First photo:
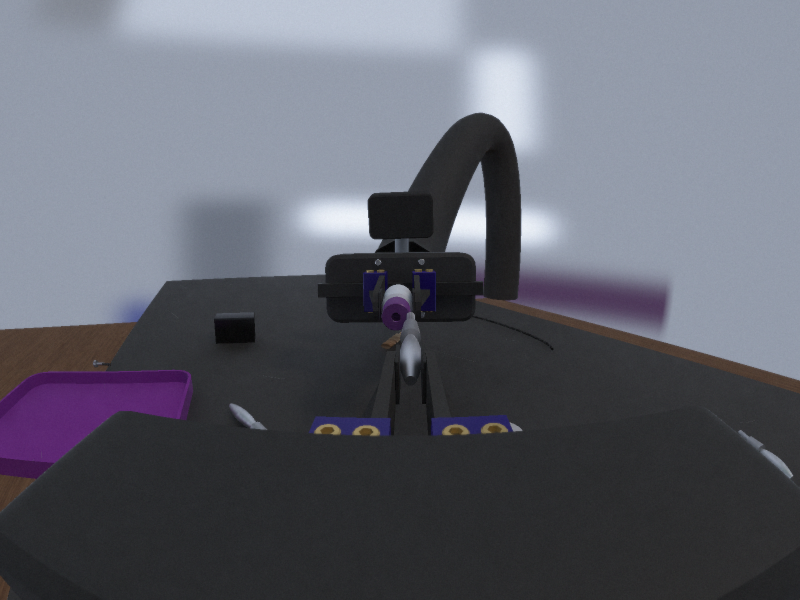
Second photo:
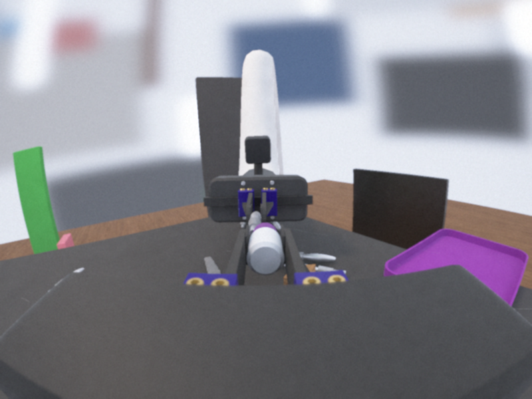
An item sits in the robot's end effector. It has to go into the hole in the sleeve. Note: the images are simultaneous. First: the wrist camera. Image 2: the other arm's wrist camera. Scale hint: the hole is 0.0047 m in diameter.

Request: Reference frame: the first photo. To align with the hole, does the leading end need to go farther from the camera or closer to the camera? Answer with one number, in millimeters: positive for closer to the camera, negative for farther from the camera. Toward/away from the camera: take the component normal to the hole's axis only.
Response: -1.2
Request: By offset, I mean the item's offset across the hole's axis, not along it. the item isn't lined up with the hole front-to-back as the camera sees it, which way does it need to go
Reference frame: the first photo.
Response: back, away from the camera
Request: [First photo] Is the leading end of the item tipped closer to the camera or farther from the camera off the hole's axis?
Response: Closer
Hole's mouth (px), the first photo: (395, 317)
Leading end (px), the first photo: (410, 315)
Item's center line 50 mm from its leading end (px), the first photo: (410, 357)
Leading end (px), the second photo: (252, 233)
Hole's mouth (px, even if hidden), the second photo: (265, 233)
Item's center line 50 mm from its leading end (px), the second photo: (255, 218)
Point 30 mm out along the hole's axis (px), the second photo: (264, 221)
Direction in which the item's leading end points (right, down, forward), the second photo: [0.00, 0.11, -0.99]
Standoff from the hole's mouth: 0.3 mm
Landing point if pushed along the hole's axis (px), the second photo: (252, 233)
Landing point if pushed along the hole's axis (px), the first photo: (410, 315)
